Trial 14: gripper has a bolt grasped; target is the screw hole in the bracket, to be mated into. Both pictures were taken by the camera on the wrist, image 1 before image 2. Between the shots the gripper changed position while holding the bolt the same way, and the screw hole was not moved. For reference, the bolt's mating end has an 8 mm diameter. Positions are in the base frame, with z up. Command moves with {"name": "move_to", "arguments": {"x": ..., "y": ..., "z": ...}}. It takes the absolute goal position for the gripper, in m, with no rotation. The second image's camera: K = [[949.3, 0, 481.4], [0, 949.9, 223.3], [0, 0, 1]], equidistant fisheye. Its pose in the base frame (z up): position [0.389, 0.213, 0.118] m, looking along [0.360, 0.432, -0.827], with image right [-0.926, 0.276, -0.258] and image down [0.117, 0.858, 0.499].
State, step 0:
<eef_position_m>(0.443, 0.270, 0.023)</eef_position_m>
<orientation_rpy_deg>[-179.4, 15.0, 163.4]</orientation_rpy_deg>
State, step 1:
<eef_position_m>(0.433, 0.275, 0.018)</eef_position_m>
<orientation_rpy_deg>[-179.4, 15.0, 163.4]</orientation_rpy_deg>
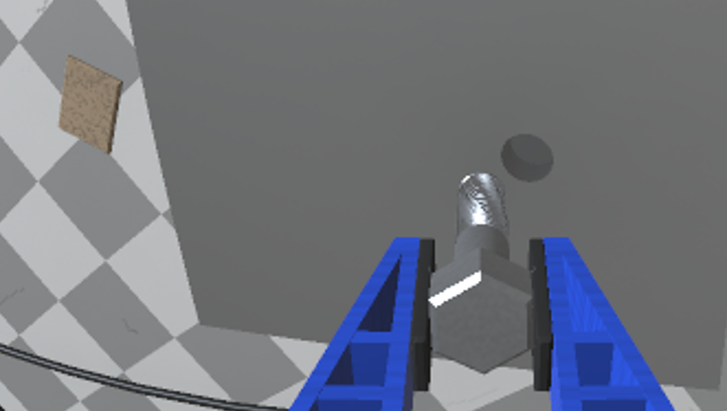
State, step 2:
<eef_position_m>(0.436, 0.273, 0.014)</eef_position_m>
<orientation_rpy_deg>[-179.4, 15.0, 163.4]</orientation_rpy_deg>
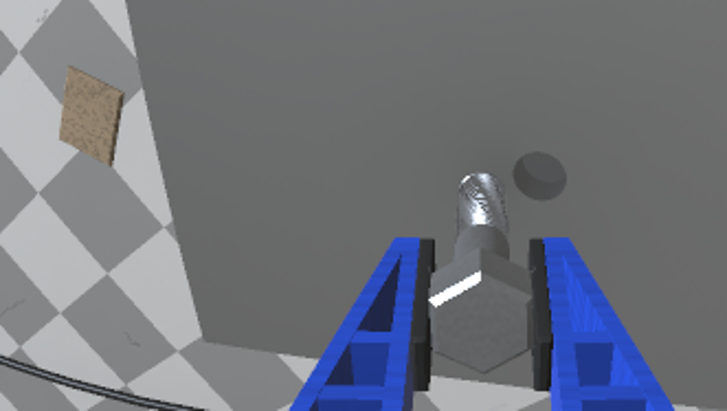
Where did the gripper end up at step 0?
(0.443, 0.270, 0.023)

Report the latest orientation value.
[-179.4, 15.0, 163.4]

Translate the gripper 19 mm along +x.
{"name": "move_to", "arguments": {"x": 0.455, "y": 0.273, "z": 0.014}}
